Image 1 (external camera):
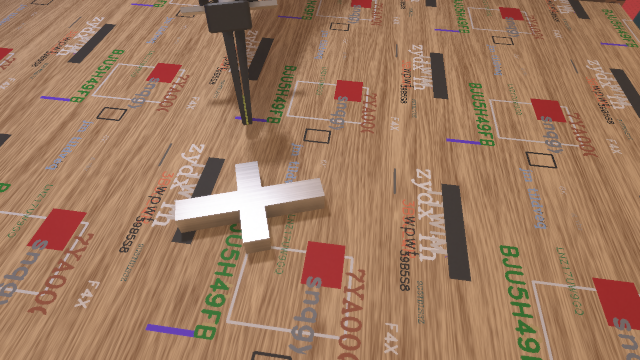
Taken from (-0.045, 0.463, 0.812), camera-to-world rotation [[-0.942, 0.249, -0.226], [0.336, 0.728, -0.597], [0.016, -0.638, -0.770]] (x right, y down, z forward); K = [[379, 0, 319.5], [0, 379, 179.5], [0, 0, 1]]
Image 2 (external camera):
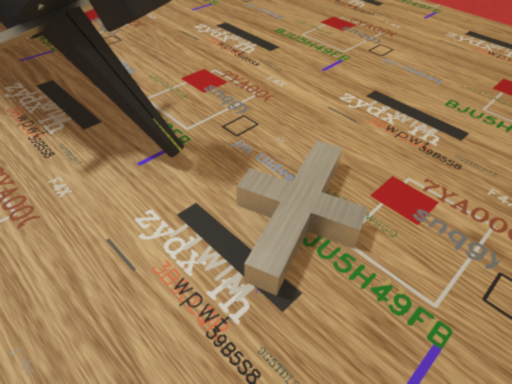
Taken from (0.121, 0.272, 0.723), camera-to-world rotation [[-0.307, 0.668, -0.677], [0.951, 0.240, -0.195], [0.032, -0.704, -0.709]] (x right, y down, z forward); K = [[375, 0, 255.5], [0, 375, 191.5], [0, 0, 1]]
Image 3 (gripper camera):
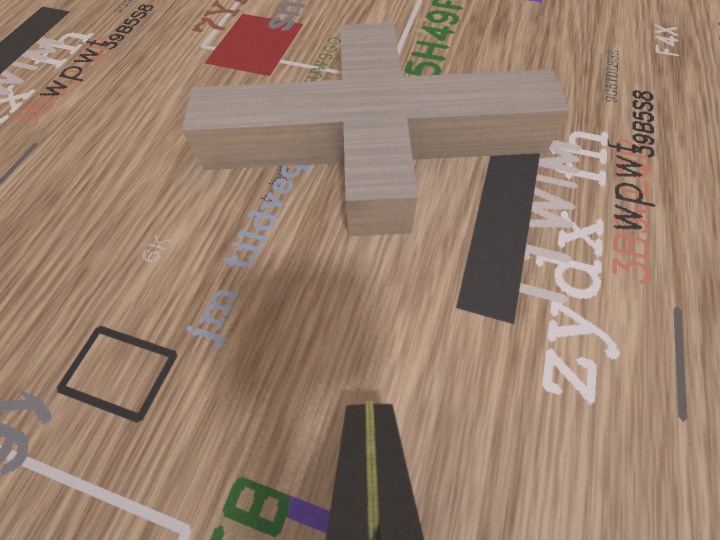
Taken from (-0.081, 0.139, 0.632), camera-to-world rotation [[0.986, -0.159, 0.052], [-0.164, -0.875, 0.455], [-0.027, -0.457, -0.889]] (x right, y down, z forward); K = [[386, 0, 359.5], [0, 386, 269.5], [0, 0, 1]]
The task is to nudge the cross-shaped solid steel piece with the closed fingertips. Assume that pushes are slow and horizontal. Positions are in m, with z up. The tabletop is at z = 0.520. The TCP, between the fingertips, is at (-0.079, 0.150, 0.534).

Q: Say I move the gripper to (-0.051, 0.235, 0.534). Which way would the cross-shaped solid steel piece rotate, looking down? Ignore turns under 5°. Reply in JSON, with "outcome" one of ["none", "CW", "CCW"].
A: {"outcome": "CCW"}

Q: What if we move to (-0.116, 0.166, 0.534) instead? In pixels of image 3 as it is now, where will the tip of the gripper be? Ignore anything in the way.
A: (213, 377)

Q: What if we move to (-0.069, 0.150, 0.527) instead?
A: (409, 412)

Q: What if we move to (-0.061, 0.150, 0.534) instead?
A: (443, 403)
